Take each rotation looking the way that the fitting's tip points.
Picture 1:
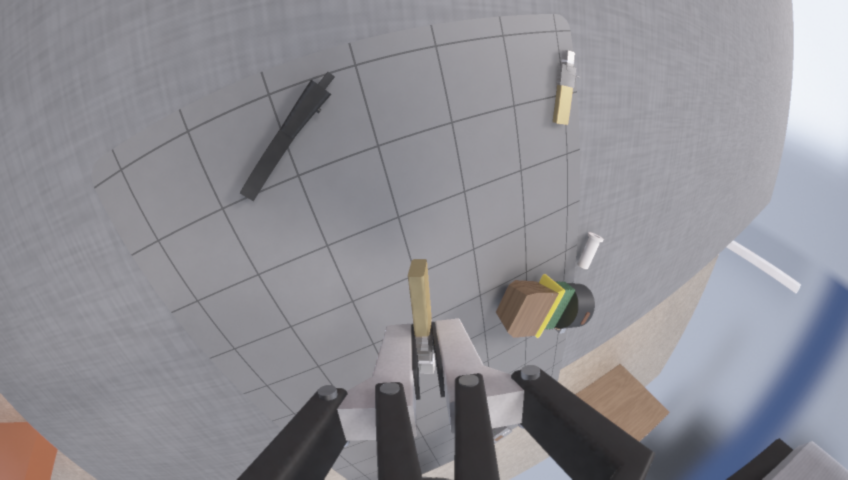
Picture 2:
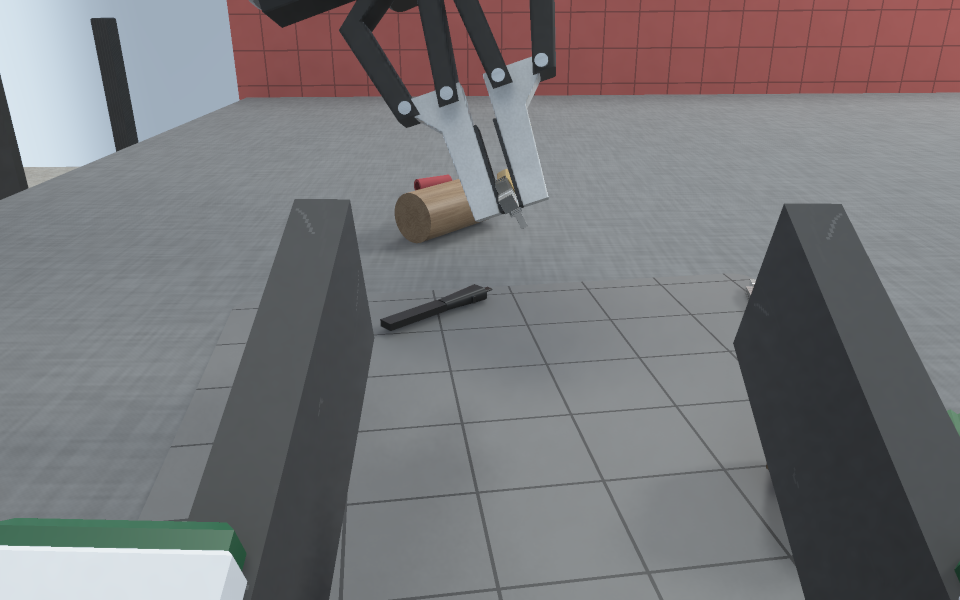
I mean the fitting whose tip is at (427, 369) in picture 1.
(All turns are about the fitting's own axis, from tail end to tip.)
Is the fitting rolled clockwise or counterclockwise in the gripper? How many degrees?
10.0 degrees clockwise
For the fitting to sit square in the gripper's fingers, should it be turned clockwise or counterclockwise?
Counterclockwise
